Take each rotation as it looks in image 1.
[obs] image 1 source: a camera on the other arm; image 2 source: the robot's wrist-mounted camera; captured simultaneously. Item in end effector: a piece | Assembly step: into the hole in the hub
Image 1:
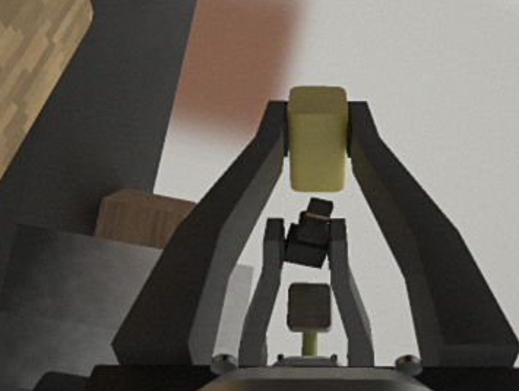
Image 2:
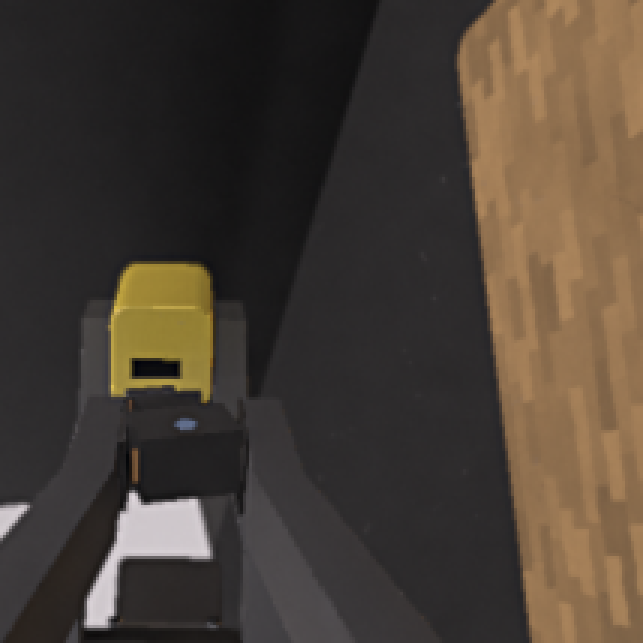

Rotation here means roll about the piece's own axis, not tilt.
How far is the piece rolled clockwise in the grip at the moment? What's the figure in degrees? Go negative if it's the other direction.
0

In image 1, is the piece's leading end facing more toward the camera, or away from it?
Toward
